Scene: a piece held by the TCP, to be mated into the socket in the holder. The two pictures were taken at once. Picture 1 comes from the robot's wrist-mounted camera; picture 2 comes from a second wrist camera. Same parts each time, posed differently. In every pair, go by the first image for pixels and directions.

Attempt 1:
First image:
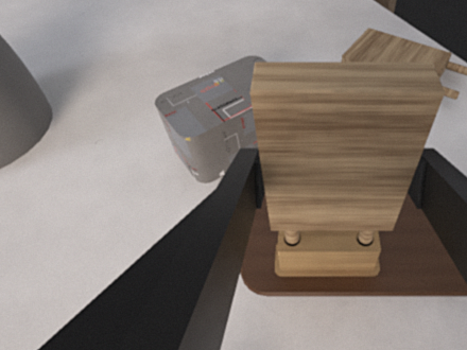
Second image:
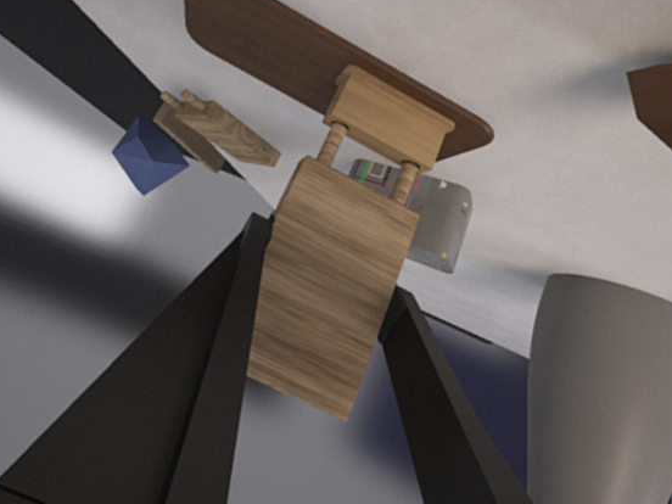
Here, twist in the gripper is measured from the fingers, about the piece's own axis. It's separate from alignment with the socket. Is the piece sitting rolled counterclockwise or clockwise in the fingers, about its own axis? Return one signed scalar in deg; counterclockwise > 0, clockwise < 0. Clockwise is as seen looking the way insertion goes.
0
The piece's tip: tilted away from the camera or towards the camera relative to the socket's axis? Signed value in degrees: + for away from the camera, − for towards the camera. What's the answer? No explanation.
0
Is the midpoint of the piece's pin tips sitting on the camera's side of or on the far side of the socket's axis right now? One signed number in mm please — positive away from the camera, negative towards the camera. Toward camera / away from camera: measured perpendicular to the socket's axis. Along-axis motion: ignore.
0.0
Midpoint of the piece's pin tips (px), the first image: (328, 238)
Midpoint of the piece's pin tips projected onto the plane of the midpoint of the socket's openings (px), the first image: (328, 238)
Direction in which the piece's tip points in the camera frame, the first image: [0.00, 0.67, 0.74]

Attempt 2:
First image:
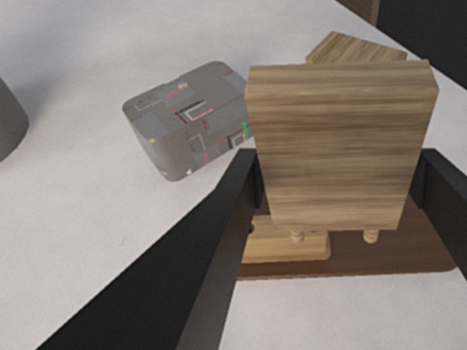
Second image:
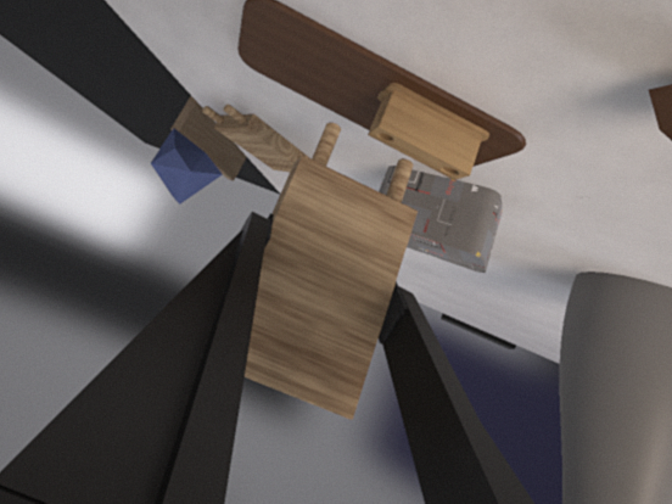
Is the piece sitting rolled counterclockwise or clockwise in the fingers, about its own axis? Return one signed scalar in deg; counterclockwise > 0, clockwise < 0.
0
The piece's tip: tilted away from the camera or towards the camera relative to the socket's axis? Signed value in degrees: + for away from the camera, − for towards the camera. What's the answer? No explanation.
0
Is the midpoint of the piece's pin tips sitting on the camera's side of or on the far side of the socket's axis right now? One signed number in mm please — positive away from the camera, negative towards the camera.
-9.8
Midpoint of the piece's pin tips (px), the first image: (333, 237)
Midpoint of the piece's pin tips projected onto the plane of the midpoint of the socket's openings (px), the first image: (332, 248)
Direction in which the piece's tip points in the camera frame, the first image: [0.04, 0.67, 0.74]

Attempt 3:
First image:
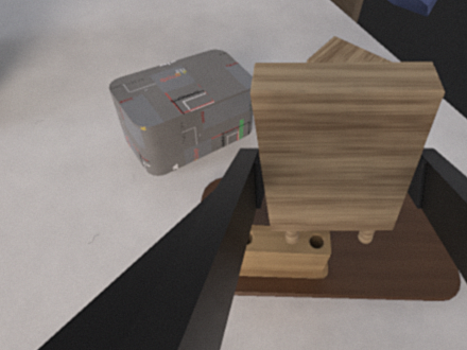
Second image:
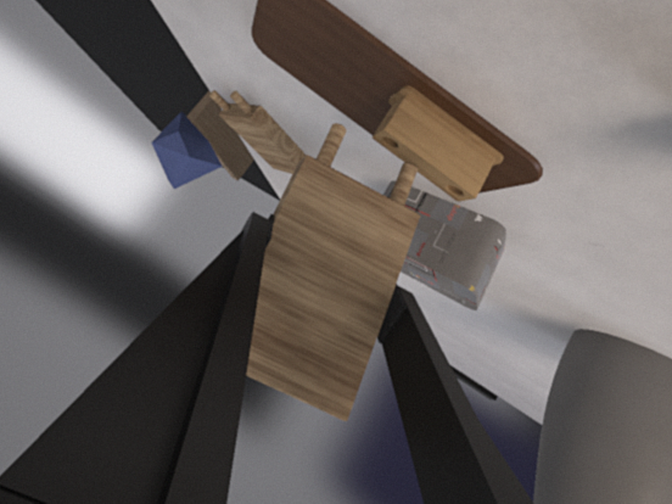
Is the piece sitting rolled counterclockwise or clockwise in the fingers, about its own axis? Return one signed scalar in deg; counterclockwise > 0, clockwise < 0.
1
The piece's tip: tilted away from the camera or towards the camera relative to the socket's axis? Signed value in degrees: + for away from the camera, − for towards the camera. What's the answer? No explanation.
3
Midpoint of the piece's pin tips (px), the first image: (328, 238)
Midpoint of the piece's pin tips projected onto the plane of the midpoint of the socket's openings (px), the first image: (326, 243)
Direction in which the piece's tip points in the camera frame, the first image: [0.00, 0.67, 0.74]

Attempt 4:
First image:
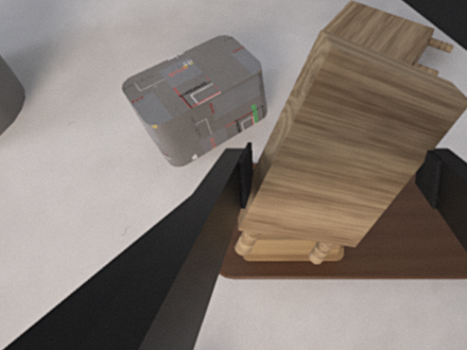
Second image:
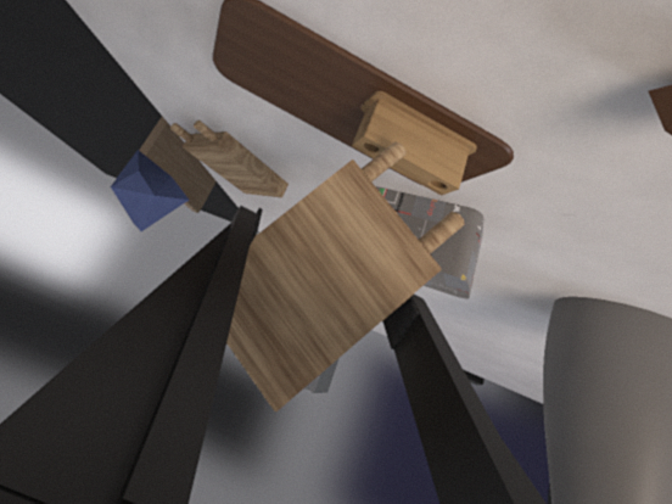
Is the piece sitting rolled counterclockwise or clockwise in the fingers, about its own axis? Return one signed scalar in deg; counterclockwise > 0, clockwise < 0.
11
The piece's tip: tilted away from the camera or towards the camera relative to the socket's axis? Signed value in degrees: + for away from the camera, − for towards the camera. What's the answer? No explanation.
-16
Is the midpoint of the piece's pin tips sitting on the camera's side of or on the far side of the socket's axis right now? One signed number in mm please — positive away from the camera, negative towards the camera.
-11.8
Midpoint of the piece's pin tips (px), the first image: (279, 254)
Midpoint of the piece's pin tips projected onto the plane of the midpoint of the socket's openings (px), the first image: (281, 261)
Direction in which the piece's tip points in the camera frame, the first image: [-0.42, 0.76, 0.51]

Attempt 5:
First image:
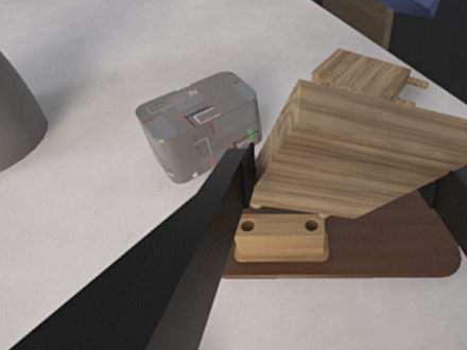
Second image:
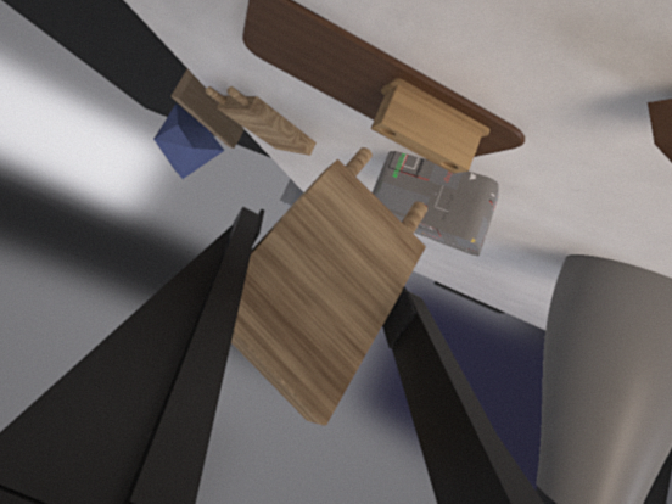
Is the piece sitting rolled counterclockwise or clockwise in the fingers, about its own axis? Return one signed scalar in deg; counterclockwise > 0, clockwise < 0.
-3
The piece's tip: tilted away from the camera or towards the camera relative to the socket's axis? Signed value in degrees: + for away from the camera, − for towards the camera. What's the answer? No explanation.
24
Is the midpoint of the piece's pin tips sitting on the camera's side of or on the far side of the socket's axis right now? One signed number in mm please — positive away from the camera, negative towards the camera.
-2.4
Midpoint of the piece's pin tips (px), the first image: (290, 207)
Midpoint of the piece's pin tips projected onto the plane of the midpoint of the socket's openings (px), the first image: (292, 228)
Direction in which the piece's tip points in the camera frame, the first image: [-0.31, 0.40, 0.86]

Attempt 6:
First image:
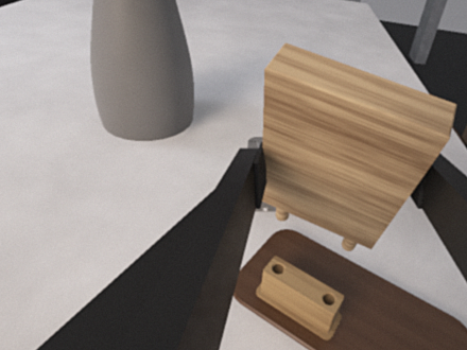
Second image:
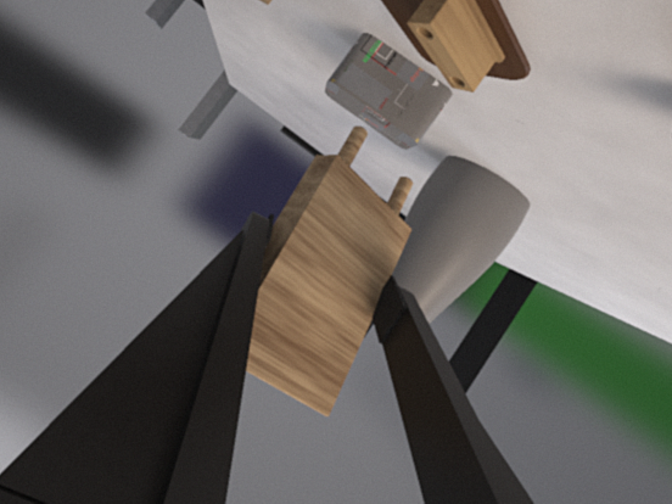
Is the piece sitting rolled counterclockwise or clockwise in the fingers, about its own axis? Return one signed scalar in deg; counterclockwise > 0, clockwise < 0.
-23
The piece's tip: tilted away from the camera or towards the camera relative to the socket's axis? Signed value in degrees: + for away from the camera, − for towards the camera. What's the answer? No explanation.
19
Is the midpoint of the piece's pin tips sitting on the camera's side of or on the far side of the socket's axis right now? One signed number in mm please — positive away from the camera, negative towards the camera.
-6.2
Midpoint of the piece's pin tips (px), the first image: (314, 230)
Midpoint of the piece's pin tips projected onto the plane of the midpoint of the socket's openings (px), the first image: (299, 295)
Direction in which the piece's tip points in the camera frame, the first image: [-0.11, 0.60, 0.79]
